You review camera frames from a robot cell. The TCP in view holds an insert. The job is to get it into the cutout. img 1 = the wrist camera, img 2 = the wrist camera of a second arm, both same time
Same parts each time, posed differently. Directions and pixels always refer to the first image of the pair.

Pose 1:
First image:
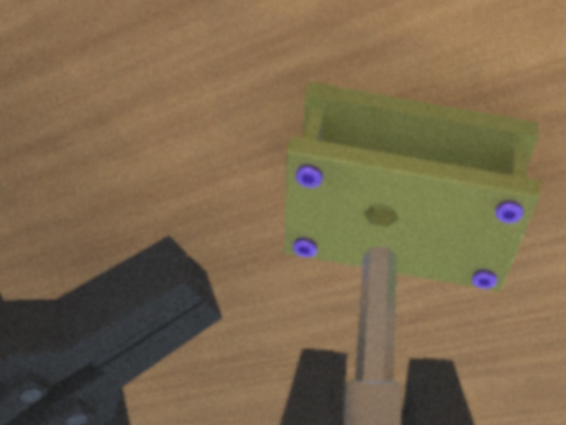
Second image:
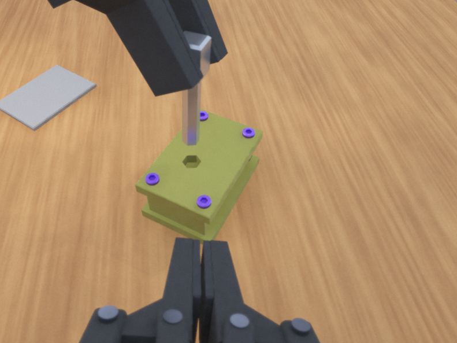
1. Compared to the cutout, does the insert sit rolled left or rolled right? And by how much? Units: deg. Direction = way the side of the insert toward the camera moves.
7.9° left
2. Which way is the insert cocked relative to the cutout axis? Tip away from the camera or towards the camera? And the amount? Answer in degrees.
0.1° towards
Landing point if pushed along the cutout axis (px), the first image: (387, 214)
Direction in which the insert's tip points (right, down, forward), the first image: [0.02, -0.73, 0.68]

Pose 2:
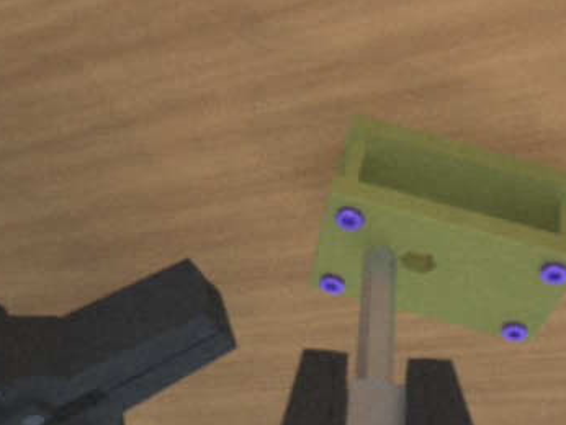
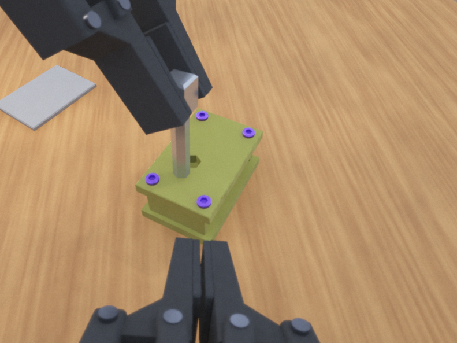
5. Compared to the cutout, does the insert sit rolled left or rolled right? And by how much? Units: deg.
1.8° left
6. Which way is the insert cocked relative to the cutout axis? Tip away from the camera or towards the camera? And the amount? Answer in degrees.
1.5° away
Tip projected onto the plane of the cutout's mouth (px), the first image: (380, 251)
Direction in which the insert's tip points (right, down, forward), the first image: [0.02, -0.73, 0.68]

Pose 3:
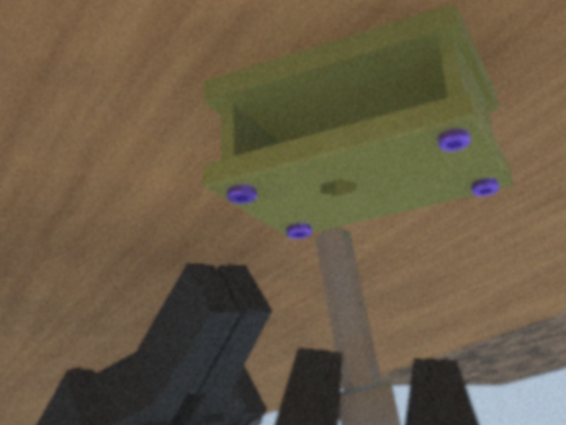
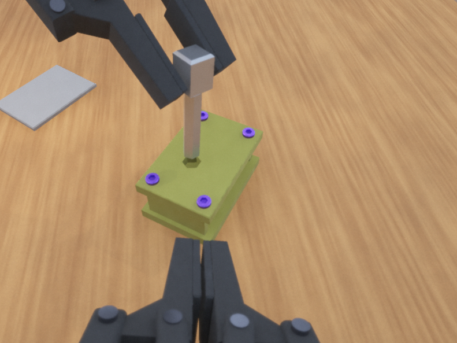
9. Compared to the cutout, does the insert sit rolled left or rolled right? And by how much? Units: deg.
22.6° right
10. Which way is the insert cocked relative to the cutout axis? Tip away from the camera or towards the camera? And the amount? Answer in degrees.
2.7° away
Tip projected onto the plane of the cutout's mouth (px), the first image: (329, 194)
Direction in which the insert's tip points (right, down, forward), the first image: [-0.22, -0.88, 0.42]

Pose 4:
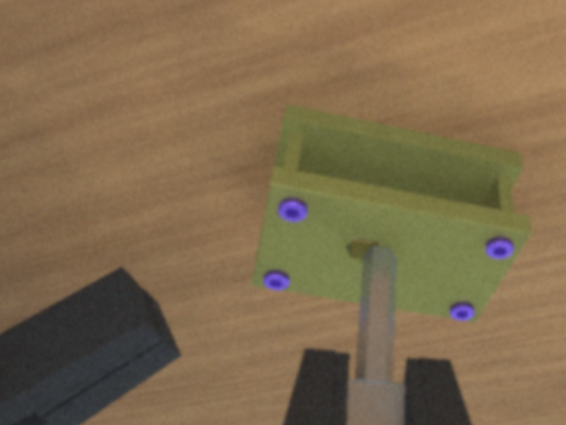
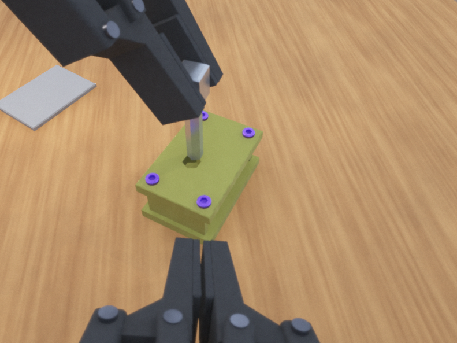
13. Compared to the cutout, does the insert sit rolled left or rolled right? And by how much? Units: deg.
7.8° left
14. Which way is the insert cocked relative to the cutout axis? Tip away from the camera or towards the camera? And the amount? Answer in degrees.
0.0°
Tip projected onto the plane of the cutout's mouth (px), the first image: (380, 251)
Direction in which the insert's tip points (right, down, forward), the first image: [0.02, -0.73, 0.68]

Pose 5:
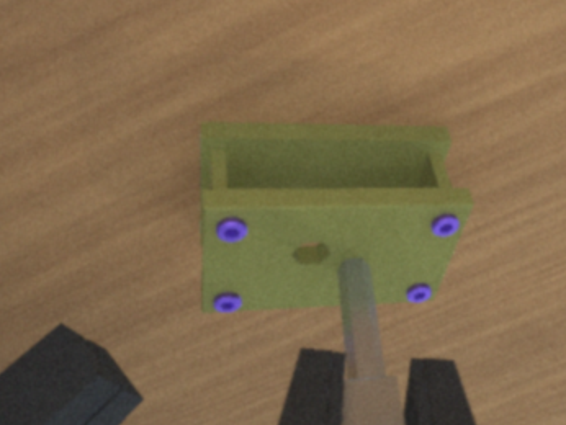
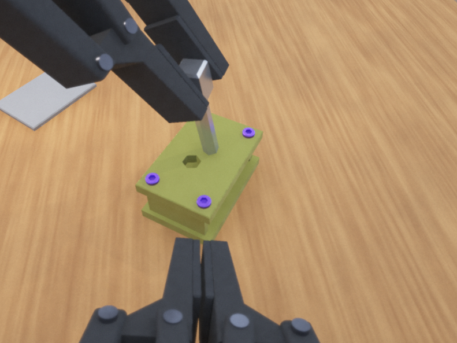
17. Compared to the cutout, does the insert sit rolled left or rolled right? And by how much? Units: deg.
9.4° left
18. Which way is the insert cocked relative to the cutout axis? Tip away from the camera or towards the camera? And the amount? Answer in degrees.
8.9° away
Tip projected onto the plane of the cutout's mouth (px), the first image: (353, 265)
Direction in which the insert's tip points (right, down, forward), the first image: [-0.13, -0.63, 0.76]

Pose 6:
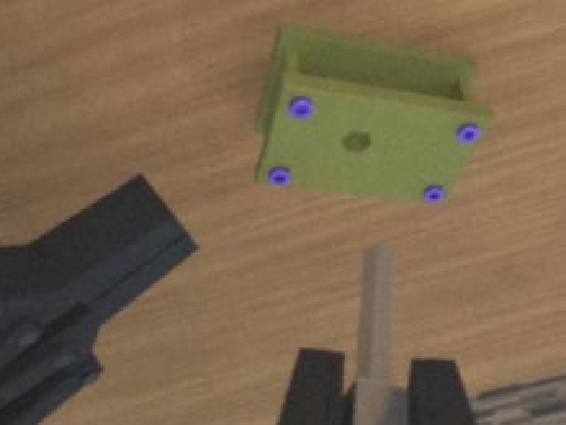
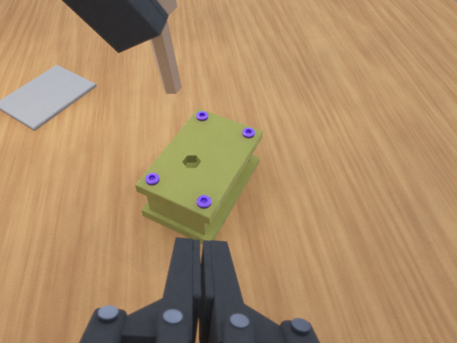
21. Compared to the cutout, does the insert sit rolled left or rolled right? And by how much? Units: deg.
5.2° right
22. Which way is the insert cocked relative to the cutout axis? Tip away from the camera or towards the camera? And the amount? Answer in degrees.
4.0° away
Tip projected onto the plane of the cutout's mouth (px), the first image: (360, 125)
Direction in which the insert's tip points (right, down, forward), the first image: [0.02, -0.73, 0.68]
